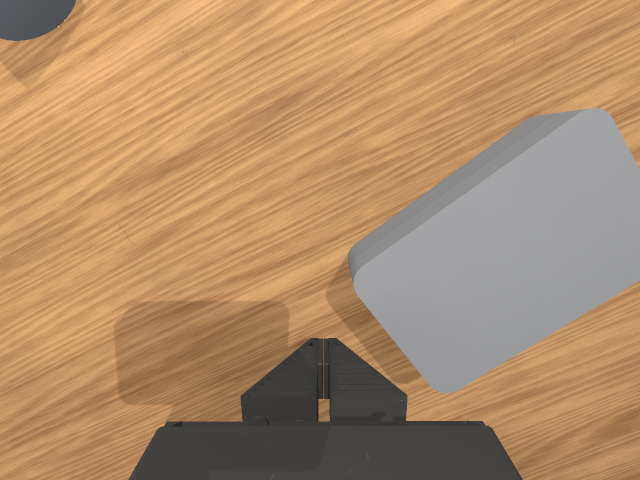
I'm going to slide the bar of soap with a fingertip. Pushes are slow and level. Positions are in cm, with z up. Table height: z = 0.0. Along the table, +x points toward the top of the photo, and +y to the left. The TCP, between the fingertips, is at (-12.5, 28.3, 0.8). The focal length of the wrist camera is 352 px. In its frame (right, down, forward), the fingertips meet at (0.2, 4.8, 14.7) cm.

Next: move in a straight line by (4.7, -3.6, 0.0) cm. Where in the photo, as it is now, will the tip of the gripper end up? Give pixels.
(418, 247)

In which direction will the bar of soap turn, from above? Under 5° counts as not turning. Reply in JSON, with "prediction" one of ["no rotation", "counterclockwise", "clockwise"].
{"prediction": "clockwise"}

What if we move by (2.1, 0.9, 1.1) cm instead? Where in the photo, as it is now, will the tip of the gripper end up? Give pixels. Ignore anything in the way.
(298, 321)
